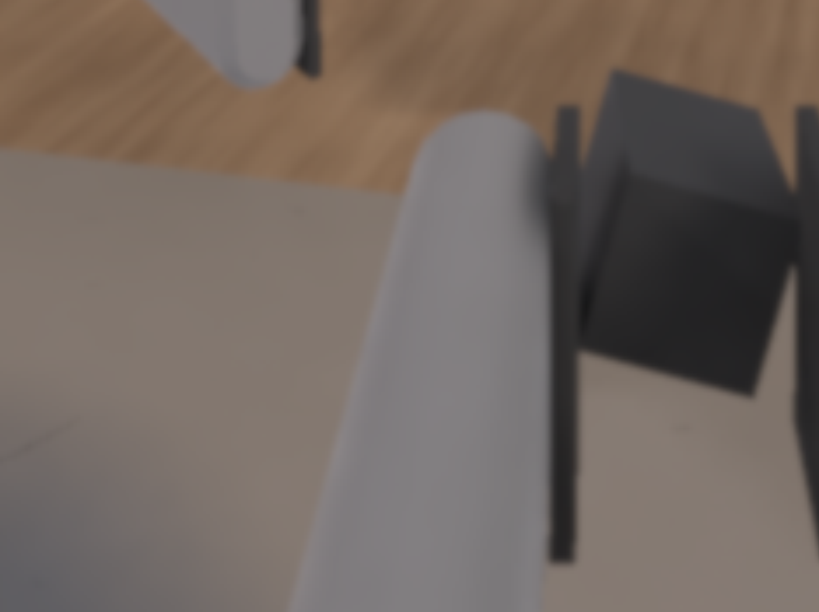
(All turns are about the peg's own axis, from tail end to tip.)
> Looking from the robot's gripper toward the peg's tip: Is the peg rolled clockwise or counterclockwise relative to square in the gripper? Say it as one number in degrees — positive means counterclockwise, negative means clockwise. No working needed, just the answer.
-17
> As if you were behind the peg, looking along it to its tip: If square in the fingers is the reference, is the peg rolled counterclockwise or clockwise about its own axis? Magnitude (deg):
Clockwise, 17°
